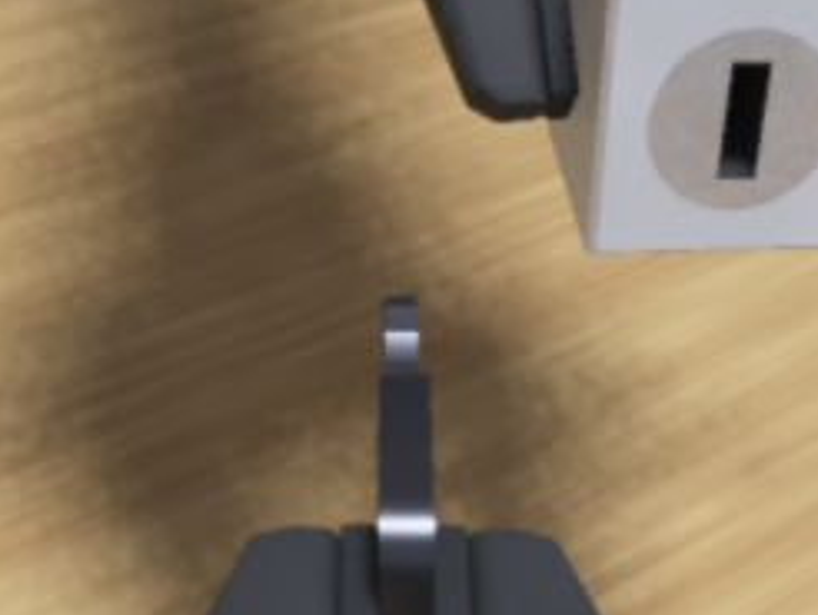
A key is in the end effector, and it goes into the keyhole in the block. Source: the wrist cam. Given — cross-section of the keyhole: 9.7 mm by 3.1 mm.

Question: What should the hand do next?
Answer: Swing the key's tail end 4 deg right, pivoting on its tip. Shift the key 0.0297 m right and 0.0047 m to the near side. Then push it straight in.
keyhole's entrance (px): (743, 121)
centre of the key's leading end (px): (399, 322)
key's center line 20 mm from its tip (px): (401, 473)
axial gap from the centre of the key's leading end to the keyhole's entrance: 0.0048 m
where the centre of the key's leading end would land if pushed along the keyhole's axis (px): (394, 290)
